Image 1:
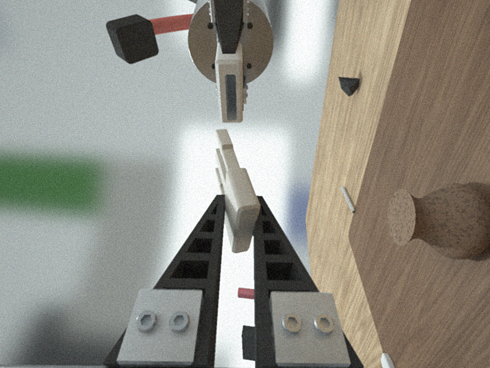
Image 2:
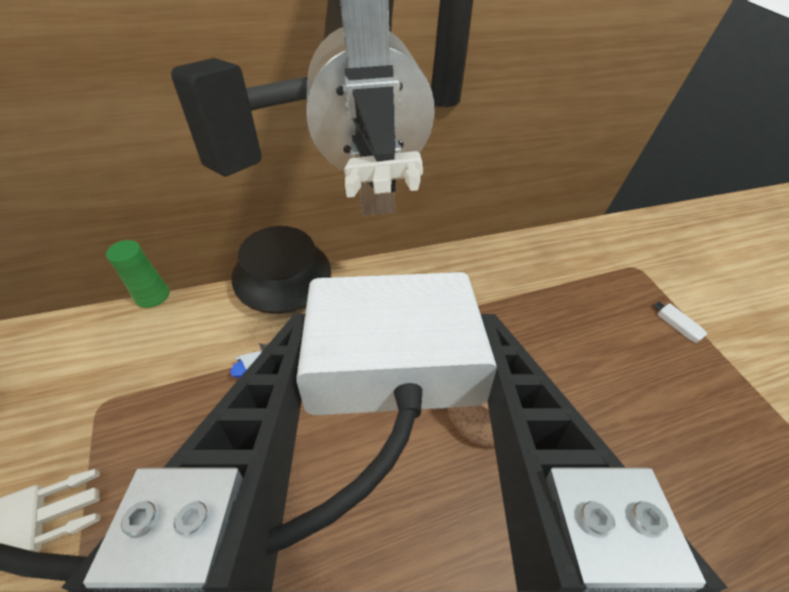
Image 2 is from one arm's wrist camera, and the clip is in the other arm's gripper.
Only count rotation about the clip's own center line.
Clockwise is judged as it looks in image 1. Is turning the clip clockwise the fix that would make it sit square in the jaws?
No

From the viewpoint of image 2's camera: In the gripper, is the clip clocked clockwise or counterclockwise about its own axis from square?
Counterclockwise

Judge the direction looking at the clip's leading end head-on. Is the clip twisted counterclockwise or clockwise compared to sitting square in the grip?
Counterclockwise
